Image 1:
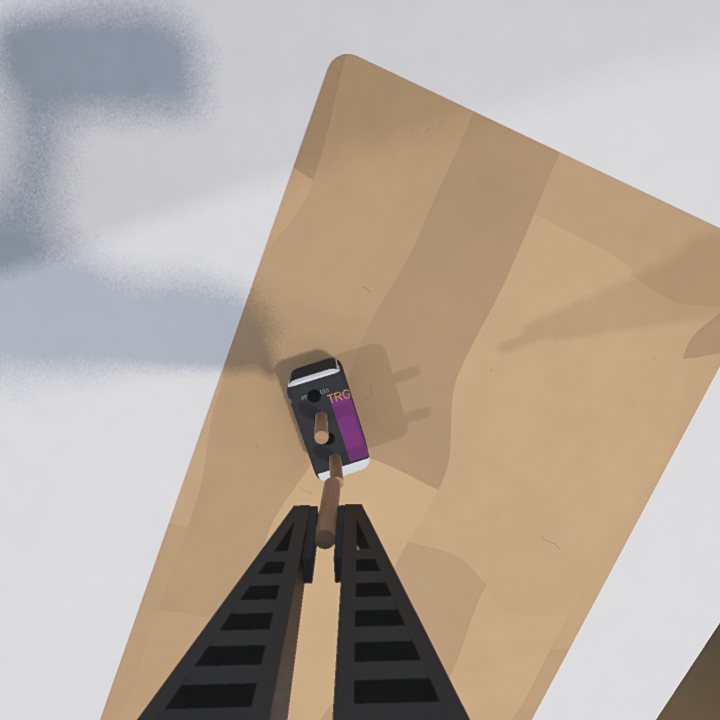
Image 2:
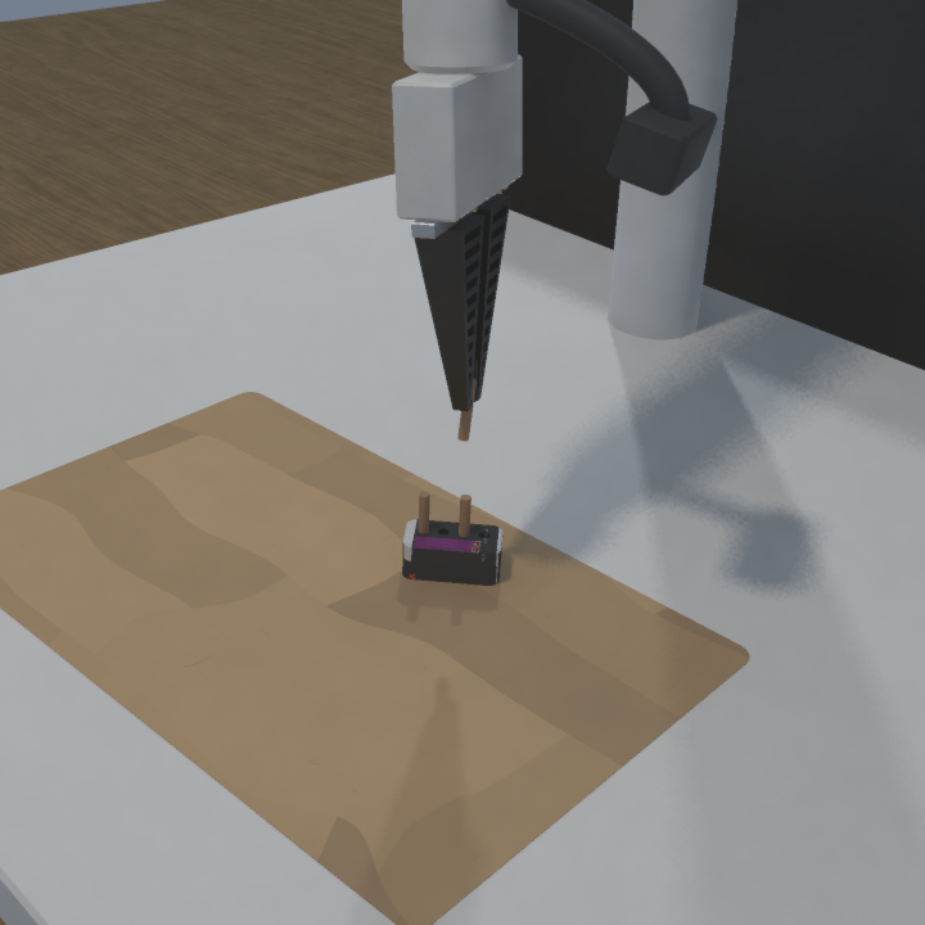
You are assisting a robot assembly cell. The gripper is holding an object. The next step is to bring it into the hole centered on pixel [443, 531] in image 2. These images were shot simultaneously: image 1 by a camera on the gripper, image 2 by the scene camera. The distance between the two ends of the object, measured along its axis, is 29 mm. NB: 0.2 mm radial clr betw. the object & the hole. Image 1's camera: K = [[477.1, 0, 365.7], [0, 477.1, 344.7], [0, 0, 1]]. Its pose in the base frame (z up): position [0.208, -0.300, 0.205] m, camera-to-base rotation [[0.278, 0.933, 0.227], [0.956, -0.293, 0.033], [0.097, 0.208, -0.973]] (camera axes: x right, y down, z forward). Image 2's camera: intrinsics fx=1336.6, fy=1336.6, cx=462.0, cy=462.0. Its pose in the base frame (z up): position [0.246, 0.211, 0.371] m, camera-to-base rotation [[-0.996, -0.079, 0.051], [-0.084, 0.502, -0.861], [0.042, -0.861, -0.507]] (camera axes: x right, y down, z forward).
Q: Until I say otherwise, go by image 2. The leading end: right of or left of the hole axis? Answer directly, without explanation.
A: right
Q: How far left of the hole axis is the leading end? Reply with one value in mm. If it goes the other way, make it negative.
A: -7.1
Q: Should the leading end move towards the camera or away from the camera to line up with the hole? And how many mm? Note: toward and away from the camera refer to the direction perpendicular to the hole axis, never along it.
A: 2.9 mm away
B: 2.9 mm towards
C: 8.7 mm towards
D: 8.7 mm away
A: A
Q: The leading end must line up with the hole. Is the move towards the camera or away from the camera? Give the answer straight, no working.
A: away
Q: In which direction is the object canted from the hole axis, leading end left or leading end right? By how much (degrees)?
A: 4° left
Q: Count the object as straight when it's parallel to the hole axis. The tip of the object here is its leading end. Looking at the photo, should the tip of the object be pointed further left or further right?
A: It should be pointed further right.
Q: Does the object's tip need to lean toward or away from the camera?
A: It needs to lean away from the camera.
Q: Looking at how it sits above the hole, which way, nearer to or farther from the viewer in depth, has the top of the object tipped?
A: Away from the viewer
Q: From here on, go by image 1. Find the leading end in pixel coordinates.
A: [332, 485]
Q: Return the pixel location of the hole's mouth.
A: [328, 438]
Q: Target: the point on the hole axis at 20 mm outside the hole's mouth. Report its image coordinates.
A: [329, 460]
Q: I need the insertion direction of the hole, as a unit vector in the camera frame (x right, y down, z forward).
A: [-0.10, -0.21, 0.97]
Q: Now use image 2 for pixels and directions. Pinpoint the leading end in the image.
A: [463, 438]
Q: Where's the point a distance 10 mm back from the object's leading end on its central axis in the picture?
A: [465, 418]
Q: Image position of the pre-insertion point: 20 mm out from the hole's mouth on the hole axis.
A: [445, 496]
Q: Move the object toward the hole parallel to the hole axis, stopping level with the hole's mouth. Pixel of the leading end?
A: [458, 535]
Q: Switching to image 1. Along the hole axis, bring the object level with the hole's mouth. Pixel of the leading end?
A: [328, 421]
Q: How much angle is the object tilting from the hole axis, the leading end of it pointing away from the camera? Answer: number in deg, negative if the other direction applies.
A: 3
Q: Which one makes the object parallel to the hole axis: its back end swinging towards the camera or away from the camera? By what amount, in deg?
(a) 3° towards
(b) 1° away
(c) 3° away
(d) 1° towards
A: c
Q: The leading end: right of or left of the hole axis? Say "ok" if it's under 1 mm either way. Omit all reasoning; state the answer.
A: ok
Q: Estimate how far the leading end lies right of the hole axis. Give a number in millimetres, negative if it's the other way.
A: 0.6
